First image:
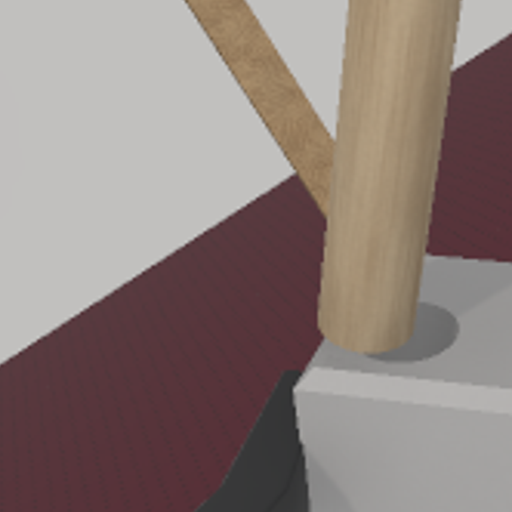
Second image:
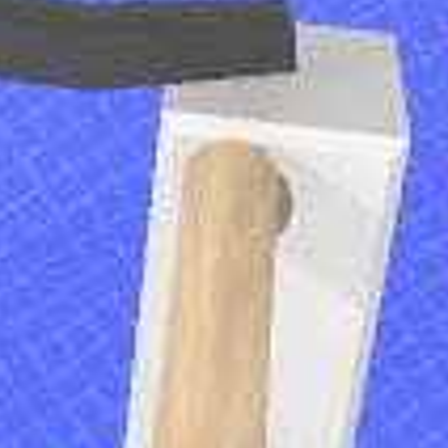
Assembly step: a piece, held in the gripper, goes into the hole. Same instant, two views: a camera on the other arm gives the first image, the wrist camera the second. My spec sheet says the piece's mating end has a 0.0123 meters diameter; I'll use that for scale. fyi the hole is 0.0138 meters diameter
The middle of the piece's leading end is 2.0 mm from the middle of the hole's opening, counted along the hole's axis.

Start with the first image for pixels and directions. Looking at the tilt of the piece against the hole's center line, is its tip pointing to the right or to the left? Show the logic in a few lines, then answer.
Tip at [366, 322]
30 mm back along its center line: [390, 119]
If it were straight, that would be at [345, 110]
The difference has a component of 44.7 px to the right
At about 8.64 px/mm, that's 44.7 / 8.64 = 5.2 mm
Its back end leans asin(5.2 / 30) = 10° that way, so its tip points to the left
So: left
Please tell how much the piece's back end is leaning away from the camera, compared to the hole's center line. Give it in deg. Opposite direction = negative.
-5
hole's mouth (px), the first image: [405, 331]
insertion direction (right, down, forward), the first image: [0.01, 0.88, 0.48]
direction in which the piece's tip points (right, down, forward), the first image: [-0.18, 0.84, 0.51]
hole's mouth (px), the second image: [240, 203]
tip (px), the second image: [231, 178]
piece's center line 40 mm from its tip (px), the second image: [213, 394]
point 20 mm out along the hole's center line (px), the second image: [238, 280]
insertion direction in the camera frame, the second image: [0.02, -0.51, 0.86]
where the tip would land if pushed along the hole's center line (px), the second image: [231, 171]
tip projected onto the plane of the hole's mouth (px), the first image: [367, 335]
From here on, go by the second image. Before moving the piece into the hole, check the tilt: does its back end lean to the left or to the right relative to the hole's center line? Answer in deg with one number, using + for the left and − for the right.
2
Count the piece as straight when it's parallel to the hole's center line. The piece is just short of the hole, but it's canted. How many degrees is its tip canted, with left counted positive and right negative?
-2°
